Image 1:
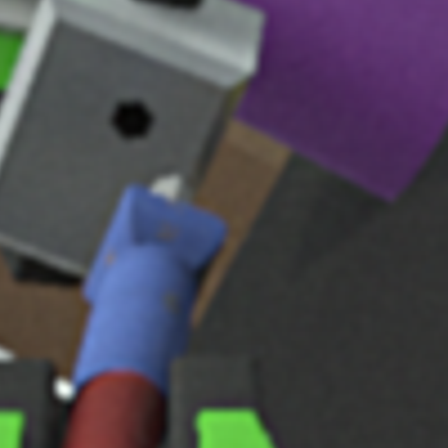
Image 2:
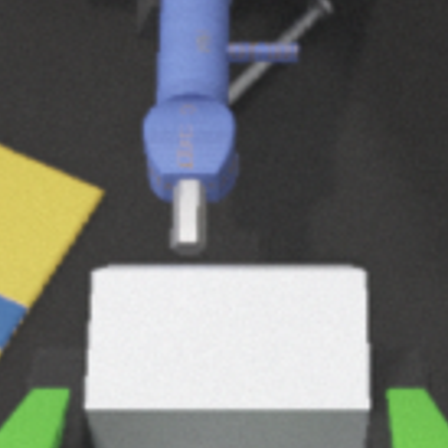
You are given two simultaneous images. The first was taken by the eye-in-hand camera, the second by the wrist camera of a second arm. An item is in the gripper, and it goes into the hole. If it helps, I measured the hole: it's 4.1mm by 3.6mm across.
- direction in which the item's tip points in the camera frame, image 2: [0.00, 0.90, -0.43]
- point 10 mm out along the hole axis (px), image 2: x=187, y=233
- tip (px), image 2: x=188, y=248
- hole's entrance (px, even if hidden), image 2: x=185, y=317
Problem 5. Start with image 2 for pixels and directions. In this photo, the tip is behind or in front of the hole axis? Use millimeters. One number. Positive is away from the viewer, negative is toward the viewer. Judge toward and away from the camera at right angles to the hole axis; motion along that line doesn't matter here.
5.1
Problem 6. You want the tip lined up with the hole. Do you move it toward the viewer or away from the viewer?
toward
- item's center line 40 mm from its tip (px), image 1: x=113, y=440
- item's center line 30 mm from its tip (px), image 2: x=194, y=28
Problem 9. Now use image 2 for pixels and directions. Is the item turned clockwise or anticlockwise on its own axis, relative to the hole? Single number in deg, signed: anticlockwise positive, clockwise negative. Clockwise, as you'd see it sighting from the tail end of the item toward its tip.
0.0
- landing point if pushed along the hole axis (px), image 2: x=185, y=341
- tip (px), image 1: x=171, y=193
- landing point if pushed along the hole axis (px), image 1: x=184, y=139
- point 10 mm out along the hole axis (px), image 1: x=118, y=166
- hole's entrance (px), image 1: x=132, y=120
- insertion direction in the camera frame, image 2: [0.00, 0.90, -0.43]
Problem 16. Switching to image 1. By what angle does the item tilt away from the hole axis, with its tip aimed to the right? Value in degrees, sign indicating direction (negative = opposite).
0.0
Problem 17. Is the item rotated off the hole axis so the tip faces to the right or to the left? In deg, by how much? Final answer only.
0.0 degrees
